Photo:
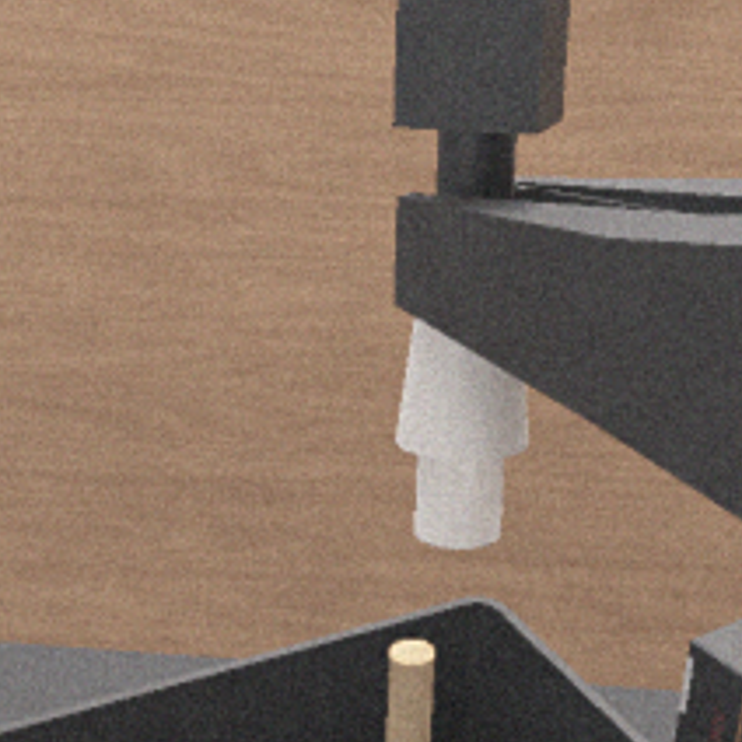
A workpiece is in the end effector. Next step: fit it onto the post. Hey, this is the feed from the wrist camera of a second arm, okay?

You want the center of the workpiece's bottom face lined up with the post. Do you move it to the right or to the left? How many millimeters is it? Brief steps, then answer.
Bottom at (457, 535), post at (412, 652)
Gap along the axis ≈ 16.7 mm
Pushed straight on, it lands at (450, 642)
Its miss has a component of 37.6 px to the right
Scale that way ≈ 7.46 px/mm
Offset = 37.6 / 7.46 = 5.0 mm
Answer: 5.0 mm left
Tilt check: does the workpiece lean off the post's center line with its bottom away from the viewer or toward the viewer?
toward
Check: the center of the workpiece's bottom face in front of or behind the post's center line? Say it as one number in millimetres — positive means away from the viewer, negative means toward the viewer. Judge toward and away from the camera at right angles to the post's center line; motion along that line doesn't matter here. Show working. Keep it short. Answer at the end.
Bottom at (457, 535), post at (412, 652)
Gap along the axis ≈ 16.7 mm
Pushed straight on, it lands at (450, 642)
Its miss has a component of 11.4 px away from the viewer
Scale that way ≈ 4.2 px/mm
Offset = 11.4 / 4.2 = 2.7 mm
Answer: 2.7
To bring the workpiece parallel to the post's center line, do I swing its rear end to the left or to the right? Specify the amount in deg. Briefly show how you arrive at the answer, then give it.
Bottom at (457, 535)
50 mm back along its center line: (478, 127)
If it were straight, that would be at (481, 150)
The difference has a component of 3.8 px to the left
At about 8.75 px/mm, that's 3.8 / 8.75 = 0.4 mm
Its rear end leans asin(0.4 / 50) = 0° that way
Answer: 0 degrees
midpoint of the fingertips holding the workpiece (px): (443, 238)
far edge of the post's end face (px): (413, 640)
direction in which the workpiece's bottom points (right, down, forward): [0.00, 0.88, 0.47]
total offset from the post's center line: 5.7 mm
